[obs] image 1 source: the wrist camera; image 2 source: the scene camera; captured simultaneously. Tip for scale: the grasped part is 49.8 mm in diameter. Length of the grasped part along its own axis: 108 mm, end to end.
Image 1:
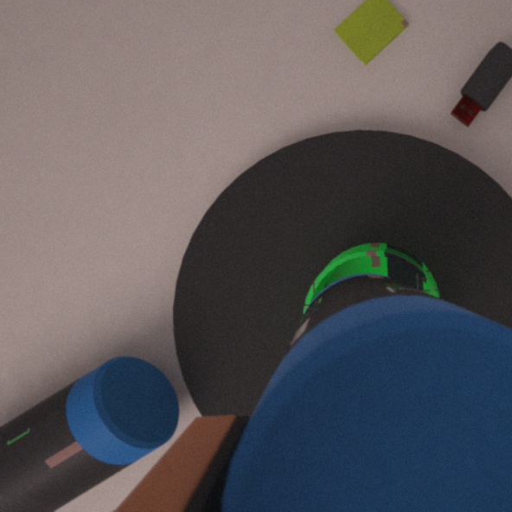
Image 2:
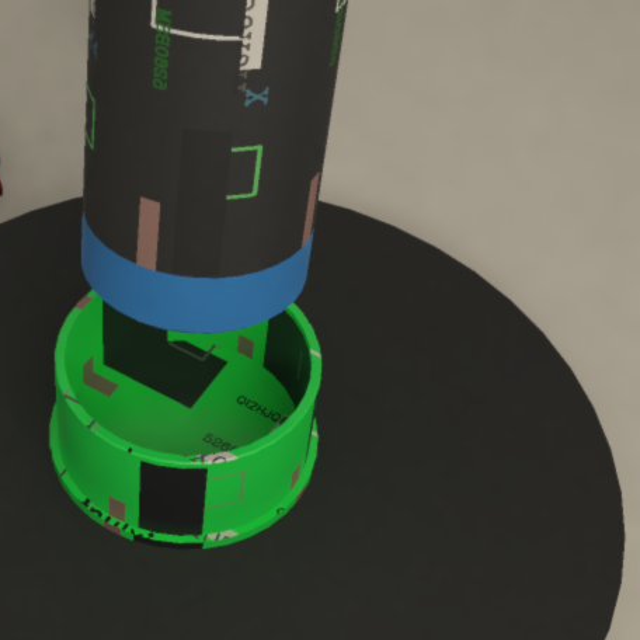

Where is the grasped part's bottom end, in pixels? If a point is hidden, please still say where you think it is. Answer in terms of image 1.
[366, 337]
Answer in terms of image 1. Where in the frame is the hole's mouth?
[372, 319]
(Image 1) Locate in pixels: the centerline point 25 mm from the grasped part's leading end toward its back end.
[371, 353]
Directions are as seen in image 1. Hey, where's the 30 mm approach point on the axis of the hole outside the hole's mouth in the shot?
[367, 337]
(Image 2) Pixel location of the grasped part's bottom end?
[193, 268]
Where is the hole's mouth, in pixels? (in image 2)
[187, 356]
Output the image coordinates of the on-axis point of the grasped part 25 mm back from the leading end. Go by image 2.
[201, 173]
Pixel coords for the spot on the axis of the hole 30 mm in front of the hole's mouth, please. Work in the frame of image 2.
[193, 269]
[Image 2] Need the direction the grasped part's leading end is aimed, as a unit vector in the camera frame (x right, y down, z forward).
[-0.03, 0.74, 0.67]
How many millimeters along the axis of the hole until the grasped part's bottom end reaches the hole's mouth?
31 mm
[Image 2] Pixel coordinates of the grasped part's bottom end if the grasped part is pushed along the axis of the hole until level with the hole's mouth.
[187, 357]
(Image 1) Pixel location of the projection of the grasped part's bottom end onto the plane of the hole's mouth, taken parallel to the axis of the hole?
[371, 319]
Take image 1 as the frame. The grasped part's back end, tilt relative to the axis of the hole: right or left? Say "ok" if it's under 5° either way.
Right
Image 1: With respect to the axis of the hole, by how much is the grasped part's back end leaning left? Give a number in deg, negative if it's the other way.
-9.2
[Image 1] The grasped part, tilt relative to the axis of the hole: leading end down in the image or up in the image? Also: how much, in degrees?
3.9° down
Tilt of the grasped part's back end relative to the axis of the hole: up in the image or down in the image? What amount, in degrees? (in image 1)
3.9° up
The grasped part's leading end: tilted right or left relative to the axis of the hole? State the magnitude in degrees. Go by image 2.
1.3° left
